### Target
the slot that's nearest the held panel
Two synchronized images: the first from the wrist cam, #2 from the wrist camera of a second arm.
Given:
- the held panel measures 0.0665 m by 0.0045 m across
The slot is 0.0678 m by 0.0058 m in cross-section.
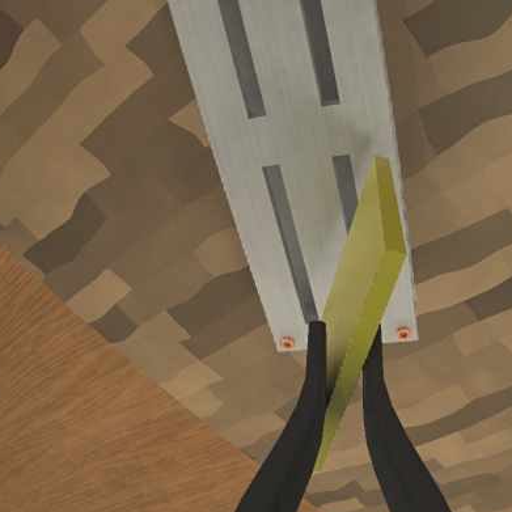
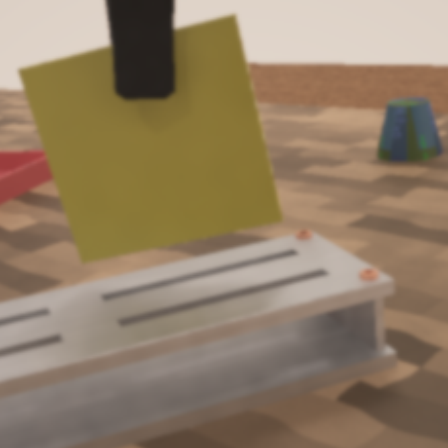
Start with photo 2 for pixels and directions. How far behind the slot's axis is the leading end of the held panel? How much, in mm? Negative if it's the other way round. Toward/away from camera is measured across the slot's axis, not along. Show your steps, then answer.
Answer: Photo 2: leading end at (181, 241), slot at (202, 274)
Photo 1: leading end at (349, 251), slot at (357, 244)
Let g be the gap along the axis, d the offset away from photo 2's camera, and s the offset to the right in photo 2
s ≈ -5.4 mm
In photo 2 it looks 11.3 mm out along the axis: 0.94 g + 0.35 d = 11.3
In photo 1 it looks -2.2 mm across the axis (right is positive): 1.0 d - 0.06 s = -2.2
Solving: g = 13.0 mm, d = -2.5 mm
=> -2.5
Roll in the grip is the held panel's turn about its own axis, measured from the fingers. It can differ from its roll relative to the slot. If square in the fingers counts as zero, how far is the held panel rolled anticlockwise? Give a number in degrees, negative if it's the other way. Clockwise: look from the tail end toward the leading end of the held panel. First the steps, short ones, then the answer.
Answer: Across its leading end, its midline runs from (83, 261) to (283, 219)
Square in the fingers, that would run from (80, 270) to (280, 212)
So it's rolled about 16° clockwise
=> -16
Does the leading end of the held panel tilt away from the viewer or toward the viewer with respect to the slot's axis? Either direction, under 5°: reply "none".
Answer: none
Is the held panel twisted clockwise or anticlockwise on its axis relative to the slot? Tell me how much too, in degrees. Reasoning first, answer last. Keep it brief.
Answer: Across its leading end, its midline runs from (83, 261) to (283, 219)
Matched to the slot, that would run from (82, 275) to (274, 208)
So it's rolled about 25° clockwise
=> Clockwise, 25°
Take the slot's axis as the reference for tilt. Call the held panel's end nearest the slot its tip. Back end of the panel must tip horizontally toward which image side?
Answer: Right
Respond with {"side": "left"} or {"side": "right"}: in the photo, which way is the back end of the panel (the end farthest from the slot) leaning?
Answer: {"side": "left"}
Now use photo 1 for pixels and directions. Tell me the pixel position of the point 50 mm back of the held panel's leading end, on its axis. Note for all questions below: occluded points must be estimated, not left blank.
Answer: (348, 345)
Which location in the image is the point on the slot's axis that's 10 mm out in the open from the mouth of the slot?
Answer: (356, 261)
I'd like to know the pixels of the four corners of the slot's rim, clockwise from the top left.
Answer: (331, 156), (349, 154), (378, 317), (363, 319)
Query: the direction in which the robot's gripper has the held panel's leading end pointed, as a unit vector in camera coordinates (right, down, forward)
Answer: [0.02, -0.60, 0.80]
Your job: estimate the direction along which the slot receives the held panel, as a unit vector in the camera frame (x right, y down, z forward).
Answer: [0.06, -0.69, 0.72]
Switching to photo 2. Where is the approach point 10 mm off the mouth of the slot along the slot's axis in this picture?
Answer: (198, 245)
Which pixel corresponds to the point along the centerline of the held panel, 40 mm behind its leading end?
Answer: (146, 118)
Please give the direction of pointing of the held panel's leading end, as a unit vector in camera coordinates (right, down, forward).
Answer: [0.24, 0.90, 0.38]
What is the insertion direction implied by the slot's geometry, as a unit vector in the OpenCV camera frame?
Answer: [0.11, 0.91, 0.40]
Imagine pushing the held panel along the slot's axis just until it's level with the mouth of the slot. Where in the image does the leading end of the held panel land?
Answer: (186, 279)
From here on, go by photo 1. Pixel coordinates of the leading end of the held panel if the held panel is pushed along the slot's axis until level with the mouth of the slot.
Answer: (351, 230)
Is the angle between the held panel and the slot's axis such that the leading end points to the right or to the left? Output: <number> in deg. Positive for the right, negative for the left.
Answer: -2
